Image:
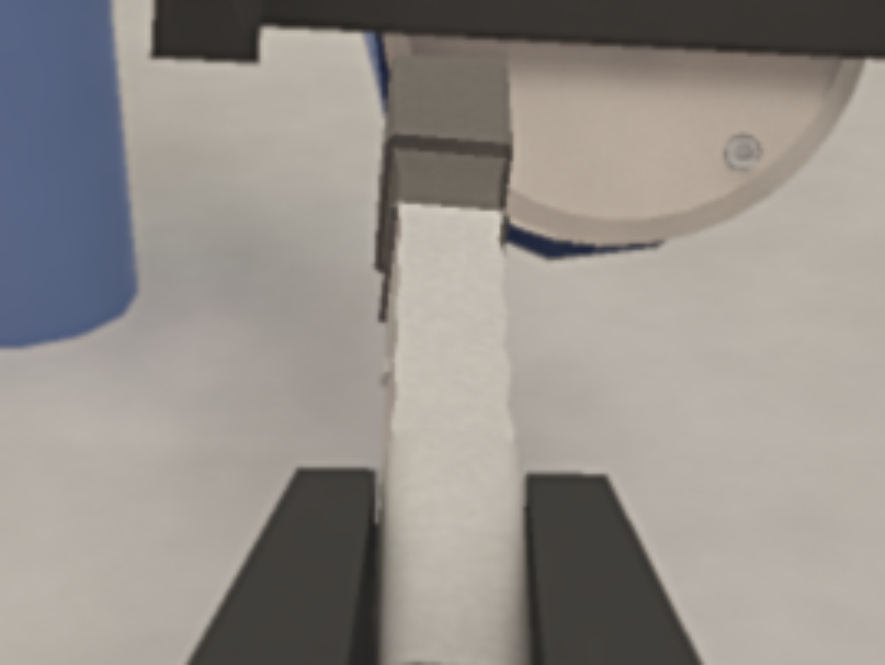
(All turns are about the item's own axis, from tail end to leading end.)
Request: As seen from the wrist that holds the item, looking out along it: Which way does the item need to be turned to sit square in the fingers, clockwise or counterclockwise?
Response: counterclockwise
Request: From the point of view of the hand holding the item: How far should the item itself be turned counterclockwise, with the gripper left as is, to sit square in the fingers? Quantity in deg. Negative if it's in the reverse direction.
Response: 5
